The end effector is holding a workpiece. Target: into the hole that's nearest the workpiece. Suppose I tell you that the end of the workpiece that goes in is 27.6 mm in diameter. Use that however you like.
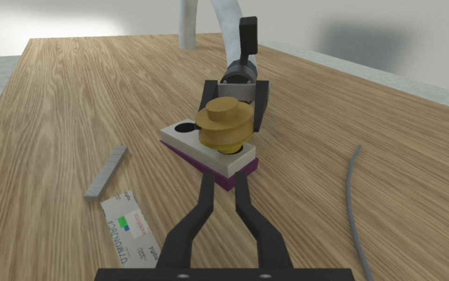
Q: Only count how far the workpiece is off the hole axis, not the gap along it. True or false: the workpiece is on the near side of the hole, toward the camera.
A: True
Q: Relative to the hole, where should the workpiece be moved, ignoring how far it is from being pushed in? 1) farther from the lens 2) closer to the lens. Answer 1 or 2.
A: 1
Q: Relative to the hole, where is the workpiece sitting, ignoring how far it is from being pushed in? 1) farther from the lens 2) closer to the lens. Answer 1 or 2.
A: 2
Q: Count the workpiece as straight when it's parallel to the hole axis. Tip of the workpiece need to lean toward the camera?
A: Yes
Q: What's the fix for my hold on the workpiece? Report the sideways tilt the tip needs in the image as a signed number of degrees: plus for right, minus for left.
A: -7°
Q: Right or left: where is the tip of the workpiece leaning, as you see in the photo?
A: right
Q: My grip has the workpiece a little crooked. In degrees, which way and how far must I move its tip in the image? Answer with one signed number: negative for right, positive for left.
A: 7°
